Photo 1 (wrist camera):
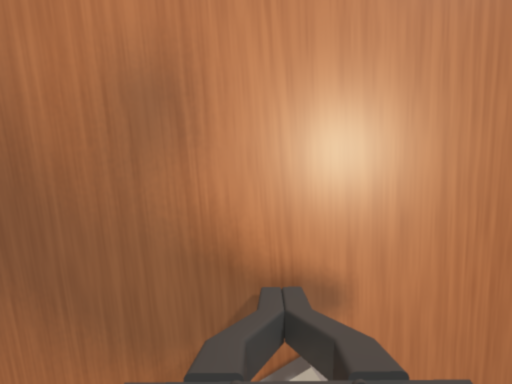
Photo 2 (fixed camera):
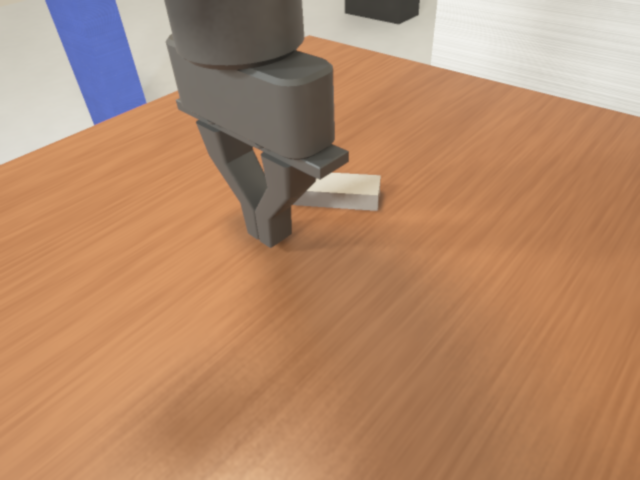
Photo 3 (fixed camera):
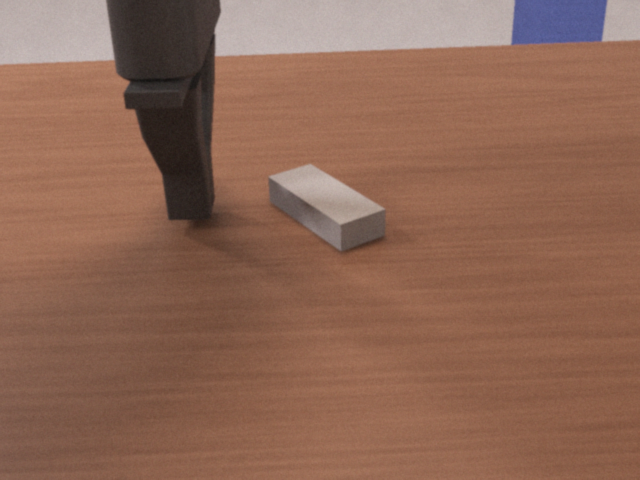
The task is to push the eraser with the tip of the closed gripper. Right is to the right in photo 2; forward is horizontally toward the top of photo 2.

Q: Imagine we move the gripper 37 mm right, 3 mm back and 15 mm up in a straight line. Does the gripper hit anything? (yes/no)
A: no
